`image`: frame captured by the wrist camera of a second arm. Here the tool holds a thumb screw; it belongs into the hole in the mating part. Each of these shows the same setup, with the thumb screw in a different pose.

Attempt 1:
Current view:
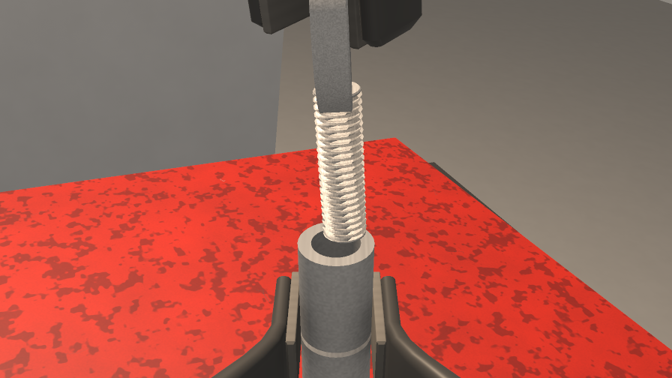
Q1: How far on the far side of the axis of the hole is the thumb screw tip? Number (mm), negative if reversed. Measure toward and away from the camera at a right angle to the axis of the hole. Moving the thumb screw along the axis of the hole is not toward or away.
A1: 2
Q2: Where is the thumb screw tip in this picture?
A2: (344, 232)
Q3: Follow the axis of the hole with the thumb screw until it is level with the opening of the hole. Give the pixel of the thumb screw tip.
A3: (344, 236)
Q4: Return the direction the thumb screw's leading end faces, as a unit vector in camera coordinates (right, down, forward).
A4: [0.05, 0.87, 0.50]

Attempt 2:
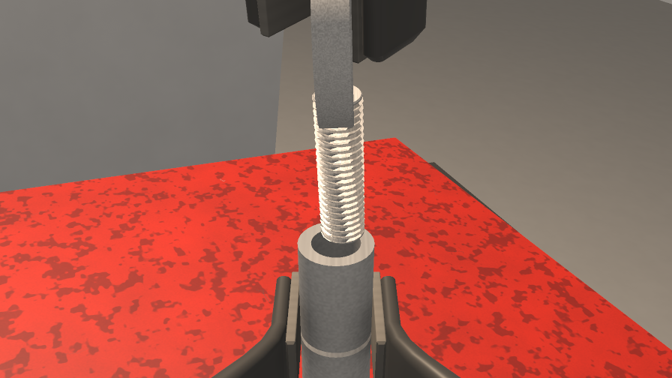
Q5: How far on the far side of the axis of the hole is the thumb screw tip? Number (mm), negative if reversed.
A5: 2
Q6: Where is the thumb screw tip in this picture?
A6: (342, 230)
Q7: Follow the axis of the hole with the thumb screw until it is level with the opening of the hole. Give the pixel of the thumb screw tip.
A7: (342, 238)
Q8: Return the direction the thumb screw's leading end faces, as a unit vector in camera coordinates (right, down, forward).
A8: [0.04, 0.80, 0.59]

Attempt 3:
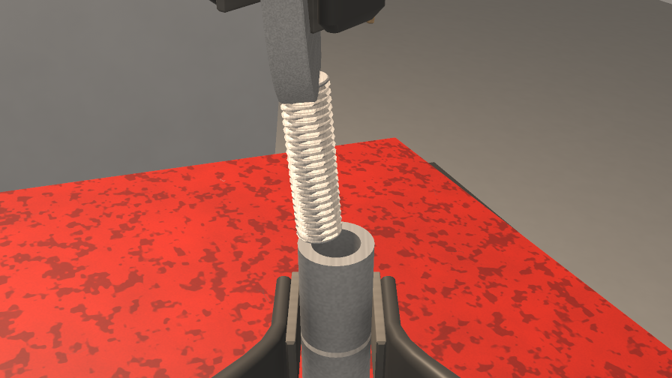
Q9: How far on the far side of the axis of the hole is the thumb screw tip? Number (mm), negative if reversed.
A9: -4
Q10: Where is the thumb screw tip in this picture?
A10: (319, 231)
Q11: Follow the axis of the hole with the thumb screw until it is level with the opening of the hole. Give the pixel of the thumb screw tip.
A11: (320, 254)
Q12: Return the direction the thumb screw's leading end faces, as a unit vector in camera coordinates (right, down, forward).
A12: [0.08, 0.87, 0.49]

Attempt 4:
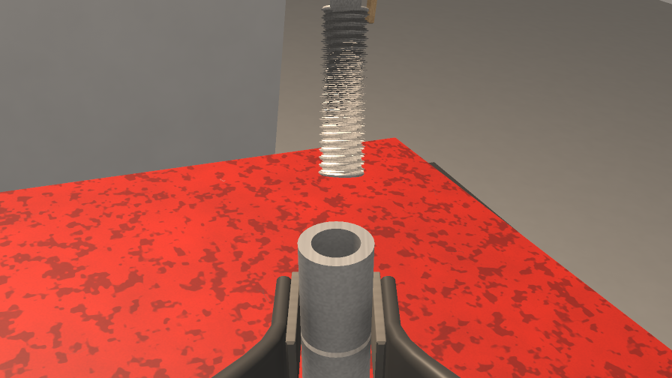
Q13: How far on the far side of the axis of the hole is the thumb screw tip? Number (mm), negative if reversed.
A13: 2
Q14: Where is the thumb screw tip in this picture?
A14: (341, 174)
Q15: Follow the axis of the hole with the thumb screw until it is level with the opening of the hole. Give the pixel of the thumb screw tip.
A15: (341, 238)
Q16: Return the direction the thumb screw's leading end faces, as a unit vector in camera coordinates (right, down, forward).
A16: [-0.02, 0.99, 0.15]

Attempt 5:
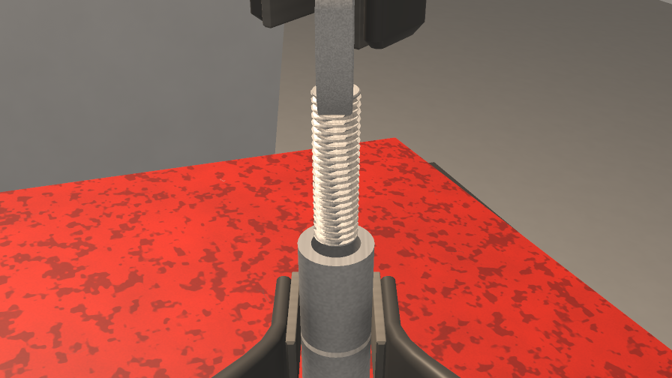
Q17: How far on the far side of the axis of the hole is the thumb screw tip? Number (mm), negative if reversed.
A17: 0
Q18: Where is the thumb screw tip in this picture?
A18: (336, 235)
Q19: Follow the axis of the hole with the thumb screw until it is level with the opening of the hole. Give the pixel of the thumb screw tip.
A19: (336, 242)
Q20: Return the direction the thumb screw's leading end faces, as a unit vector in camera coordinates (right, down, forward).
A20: [0.00, 0.86, 0.51]
